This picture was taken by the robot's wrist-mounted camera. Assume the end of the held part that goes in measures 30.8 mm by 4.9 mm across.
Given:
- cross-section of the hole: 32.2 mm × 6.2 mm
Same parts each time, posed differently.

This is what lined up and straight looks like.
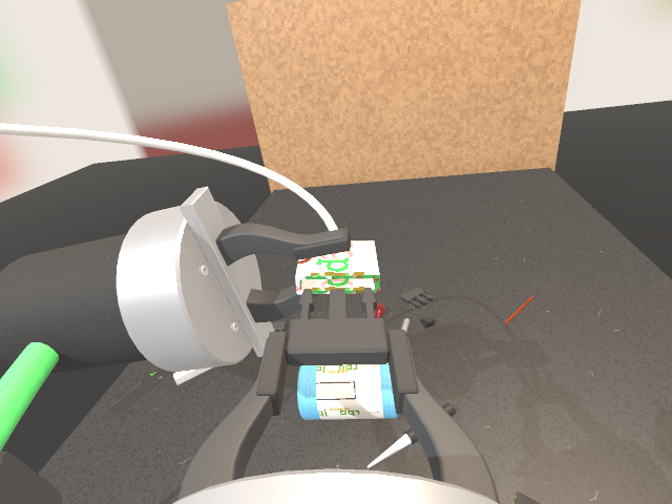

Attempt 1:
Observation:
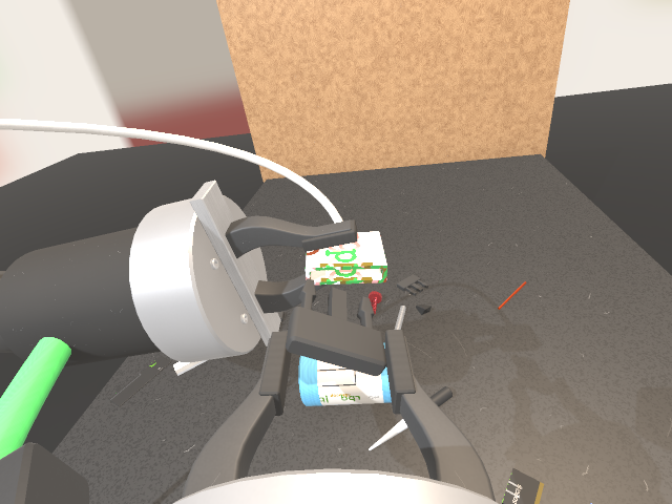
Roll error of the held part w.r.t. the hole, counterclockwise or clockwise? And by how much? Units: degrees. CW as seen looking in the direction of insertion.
Clockwise, 24°

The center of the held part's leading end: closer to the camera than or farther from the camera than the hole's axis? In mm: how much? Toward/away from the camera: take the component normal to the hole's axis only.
0 mm

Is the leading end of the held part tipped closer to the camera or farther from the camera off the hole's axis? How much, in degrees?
Farther, 2°

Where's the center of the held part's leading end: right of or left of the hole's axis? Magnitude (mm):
Left, 4 mm

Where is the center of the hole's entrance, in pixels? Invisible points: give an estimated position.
[346, 275]

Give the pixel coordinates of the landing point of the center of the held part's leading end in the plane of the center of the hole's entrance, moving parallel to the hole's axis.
[336, 276]

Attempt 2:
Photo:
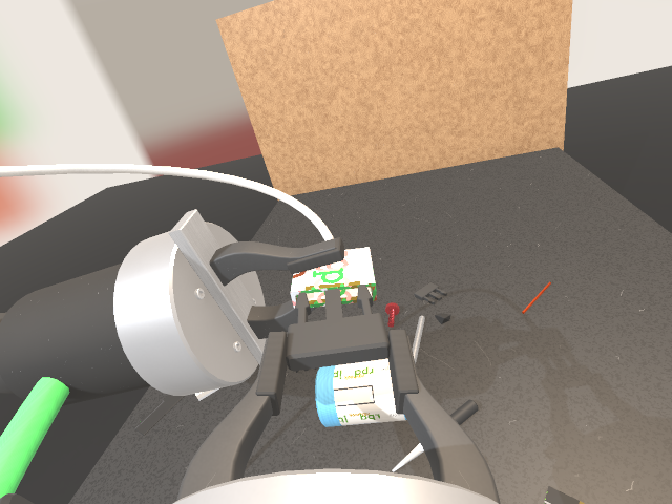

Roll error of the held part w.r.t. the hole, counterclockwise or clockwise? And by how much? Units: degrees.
0°

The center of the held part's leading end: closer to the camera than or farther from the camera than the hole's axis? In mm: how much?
Closer, 2 mm

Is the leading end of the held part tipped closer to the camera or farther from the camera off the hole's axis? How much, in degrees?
0°

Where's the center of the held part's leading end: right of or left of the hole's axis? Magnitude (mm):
0 mm

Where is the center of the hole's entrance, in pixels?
[333, 296]

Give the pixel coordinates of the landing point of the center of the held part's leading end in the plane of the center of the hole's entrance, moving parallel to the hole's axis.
[332, 291]
